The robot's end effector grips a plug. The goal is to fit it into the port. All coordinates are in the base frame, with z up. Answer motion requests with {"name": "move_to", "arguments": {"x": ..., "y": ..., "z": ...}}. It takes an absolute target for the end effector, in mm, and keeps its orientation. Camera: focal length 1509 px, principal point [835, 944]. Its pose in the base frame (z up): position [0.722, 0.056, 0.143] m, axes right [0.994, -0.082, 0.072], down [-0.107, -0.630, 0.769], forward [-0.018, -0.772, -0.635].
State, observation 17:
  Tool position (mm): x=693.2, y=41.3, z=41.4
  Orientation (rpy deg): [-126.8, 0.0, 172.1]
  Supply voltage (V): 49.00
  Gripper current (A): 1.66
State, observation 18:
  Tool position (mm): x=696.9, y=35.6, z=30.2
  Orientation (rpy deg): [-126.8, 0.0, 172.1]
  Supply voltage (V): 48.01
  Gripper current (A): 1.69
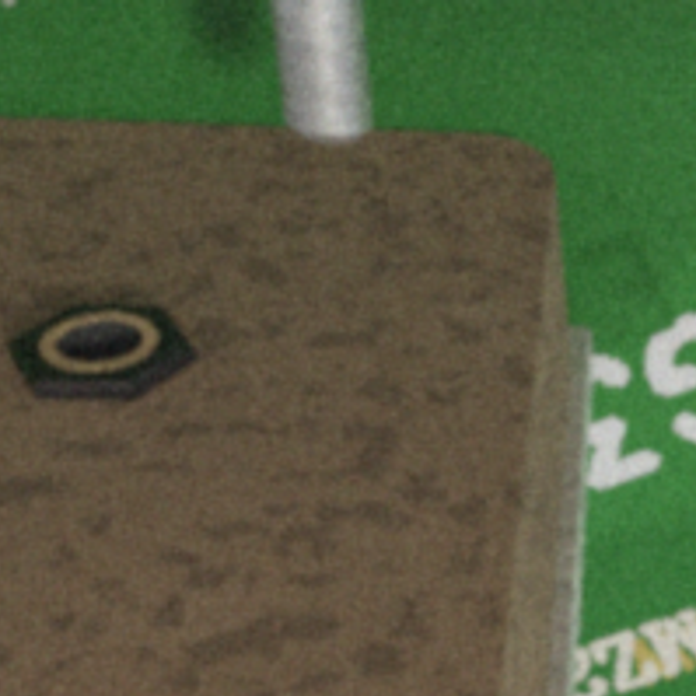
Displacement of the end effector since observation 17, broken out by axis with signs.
x=3.7, y=-5.7, z=-11.2

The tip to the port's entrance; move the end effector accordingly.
{"name": "move_to", "arguments": {"x": 677.8, "y": 25.6, "z": 34.5}}

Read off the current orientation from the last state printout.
[-126.8, 0.0, 172.1]
